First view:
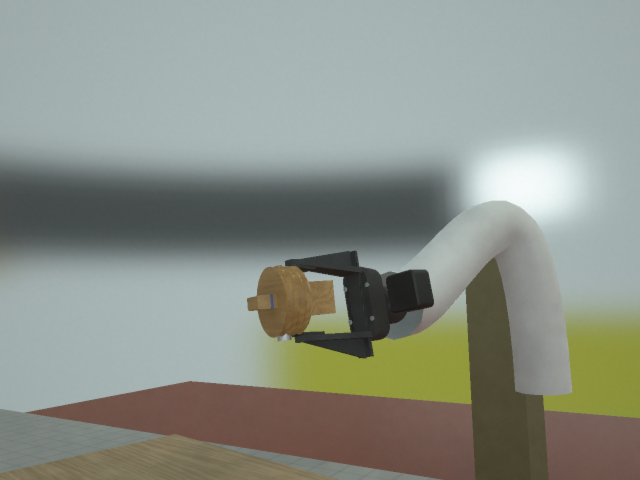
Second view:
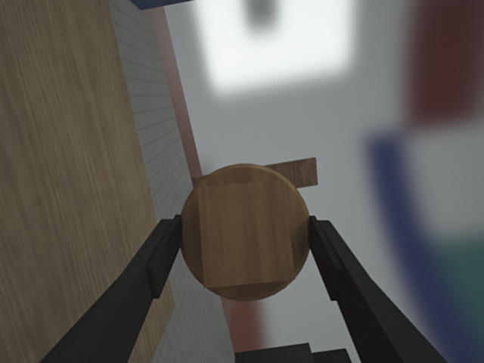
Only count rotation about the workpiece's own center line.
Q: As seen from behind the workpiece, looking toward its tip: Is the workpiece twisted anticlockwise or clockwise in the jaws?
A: Anticlockwise
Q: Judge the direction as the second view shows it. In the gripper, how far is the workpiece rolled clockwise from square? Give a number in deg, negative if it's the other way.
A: -6
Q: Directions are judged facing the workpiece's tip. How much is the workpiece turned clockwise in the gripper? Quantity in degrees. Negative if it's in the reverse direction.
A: 6
